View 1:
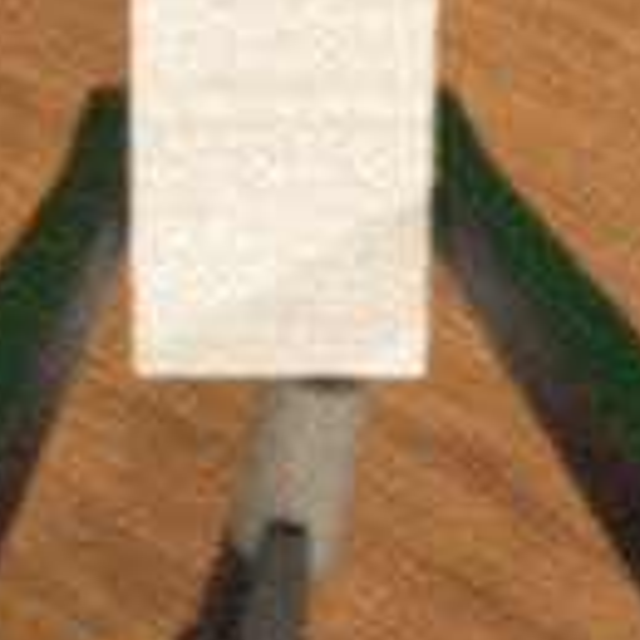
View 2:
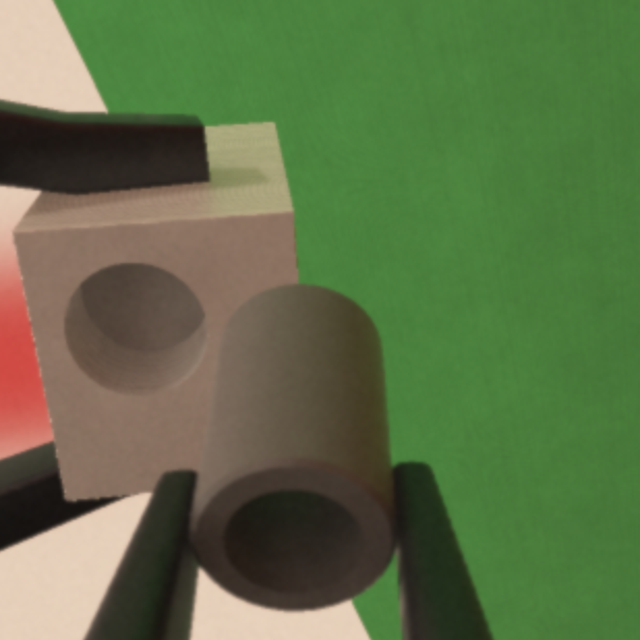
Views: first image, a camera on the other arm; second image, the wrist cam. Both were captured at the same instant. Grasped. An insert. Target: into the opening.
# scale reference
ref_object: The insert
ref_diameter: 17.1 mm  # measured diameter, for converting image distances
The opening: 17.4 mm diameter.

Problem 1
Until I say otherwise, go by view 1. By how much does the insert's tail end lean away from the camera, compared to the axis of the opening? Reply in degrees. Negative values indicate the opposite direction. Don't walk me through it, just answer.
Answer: -6
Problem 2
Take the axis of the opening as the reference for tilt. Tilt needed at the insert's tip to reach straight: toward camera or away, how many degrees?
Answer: Toward, 6°
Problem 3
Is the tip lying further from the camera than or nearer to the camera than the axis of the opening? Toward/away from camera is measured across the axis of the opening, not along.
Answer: further
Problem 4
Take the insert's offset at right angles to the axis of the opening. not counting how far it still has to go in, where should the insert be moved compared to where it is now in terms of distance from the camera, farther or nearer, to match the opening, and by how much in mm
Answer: nearer, 20 mm
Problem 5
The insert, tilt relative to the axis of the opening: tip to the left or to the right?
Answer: right
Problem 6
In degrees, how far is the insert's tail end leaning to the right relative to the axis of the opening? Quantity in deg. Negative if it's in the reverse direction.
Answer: -9
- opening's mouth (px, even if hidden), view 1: [307, 313]
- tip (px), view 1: [315, 362]
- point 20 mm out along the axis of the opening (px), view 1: [305, 447]
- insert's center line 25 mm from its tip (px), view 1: [287, 516]
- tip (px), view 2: [301, 357]
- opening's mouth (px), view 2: [136, 331]
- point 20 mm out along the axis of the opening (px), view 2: [120, 397]
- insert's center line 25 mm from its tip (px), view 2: [294, 514]
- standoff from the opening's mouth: 21 mm
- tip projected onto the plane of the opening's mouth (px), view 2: [291, 293]
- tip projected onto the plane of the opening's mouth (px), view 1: [317, 235]
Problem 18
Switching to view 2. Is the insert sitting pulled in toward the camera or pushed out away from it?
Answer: Pulled in toward the camera, 6 mm.
